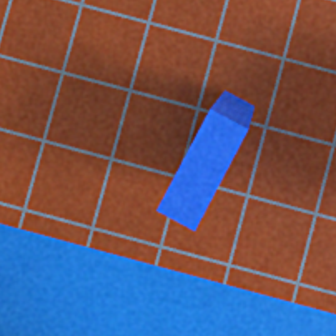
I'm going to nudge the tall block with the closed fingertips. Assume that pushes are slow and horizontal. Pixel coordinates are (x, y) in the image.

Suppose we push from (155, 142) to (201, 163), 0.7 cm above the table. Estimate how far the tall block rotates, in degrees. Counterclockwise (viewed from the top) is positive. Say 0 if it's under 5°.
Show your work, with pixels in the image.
In the image, it goes mostly right.
The center of mass is at (211, 152). Projected to the push's height, it's at (218, 139).
The push's line passes below the center of mass.
Pushing right, below the center of mass, turns it counterclockwise.
Answer: 28
